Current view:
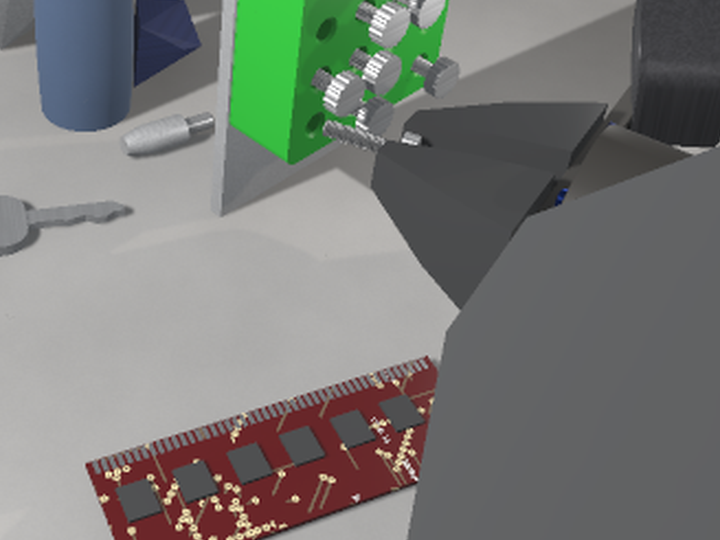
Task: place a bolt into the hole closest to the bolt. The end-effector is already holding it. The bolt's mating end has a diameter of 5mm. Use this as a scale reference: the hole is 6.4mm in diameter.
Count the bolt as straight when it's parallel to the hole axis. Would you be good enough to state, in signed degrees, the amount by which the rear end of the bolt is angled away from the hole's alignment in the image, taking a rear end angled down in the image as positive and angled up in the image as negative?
-13°
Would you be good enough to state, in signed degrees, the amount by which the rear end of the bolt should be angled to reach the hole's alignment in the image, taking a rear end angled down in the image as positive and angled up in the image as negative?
+13°
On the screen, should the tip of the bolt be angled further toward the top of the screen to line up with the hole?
Yes
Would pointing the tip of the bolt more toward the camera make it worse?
Yes
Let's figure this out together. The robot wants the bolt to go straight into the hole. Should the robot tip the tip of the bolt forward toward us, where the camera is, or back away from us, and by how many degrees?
Back away from us, 20 degrees.
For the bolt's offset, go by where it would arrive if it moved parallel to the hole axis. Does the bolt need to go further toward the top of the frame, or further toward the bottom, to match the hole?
Further toward the bottom
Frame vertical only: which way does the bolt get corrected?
Toward the bottom
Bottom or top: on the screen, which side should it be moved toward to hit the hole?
bottom
